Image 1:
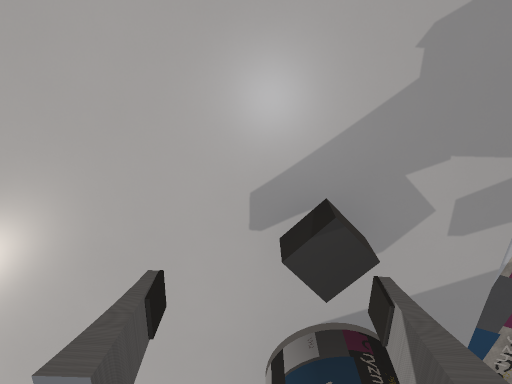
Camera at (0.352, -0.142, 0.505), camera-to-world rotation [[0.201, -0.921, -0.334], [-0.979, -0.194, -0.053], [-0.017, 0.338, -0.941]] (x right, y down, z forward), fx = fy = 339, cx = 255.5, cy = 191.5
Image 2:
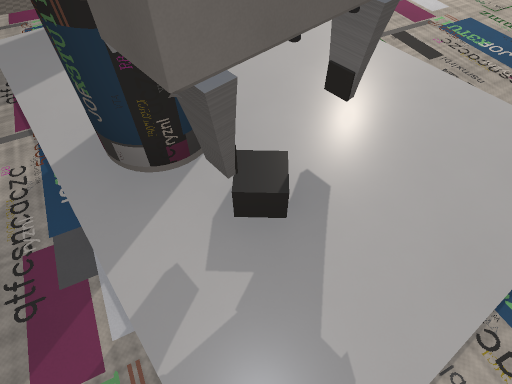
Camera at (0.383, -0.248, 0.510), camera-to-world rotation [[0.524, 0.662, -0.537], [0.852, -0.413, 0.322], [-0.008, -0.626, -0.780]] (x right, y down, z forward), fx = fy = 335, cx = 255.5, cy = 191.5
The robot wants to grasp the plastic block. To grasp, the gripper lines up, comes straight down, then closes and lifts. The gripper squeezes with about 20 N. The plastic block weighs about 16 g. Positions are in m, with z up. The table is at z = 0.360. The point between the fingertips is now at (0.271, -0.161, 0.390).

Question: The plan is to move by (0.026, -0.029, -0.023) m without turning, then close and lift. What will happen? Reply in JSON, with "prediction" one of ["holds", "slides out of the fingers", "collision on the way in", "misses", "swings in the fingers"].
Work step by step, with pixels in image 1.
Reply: Open fingertips: (250, 219) and (436, 224)
Their height above the table: 0.007 m
Way in: clear.
The fingers overlap it by 0.015 m from their tips.
They meet a corner or a slope.
That's too steep for friction to hold.
Answer: {"prediction": "slides out of the fingers"}
